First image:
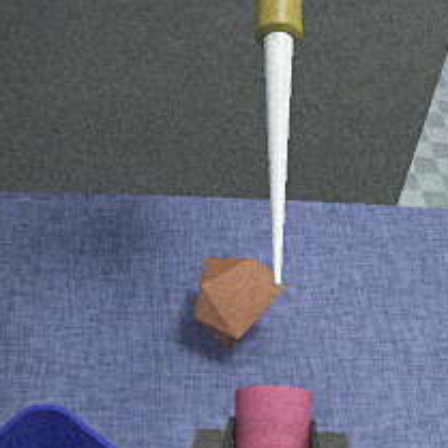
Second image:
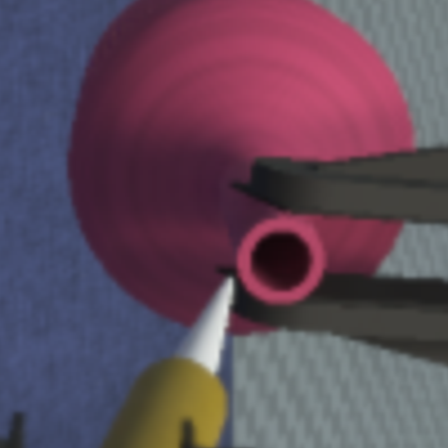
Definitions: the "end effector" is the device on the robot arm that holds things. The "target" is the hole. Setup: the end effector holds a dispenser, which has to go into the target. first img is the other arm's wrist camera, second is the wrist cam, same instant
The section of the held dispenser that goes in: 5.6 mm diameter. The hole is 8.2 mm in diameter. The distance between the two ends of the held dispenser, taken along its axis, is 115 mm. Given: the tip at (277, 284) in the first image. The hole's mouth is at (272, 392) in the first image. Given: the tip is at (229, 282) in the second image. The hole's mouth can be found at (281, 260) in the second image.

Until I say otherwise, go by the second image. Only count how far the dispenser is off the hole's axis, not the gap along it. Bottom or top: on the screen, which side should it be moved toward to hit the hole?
bottom

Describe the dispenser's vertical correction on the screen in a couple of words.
Move it down

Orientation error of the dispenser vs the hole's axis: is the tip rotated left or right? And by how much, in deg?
Right, 8°

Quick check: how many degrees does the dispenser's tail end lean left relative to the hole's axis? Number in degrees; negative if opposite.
8

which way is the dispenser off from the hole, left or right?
left

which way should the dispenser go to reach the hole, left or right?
right
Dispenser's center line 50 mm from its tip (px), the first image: (278, 50)
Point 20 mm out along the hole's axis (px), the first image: (276, 267)
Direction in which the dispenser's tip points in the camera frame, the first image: [0.00, 0.92, -0.38]
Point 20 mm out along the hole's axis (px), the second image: (294, 294)
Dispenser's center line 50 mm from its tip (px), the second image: (182, 394)
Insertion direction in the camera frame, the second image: [0.01, -0.18, 0.98]
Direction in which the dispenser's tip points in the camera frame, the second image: [0.15, -0.17, 0.97]
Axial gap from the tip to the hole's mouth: 19.6 mm
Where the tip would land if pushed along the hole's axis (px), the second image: (221, 250)
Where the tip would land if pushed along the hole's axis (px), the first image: (273, 401)

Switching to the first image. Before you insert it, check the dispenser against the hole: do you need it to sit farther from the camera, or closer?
Closer

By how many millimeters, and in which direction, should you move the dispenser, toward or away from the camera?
8.0 mm toward the camera
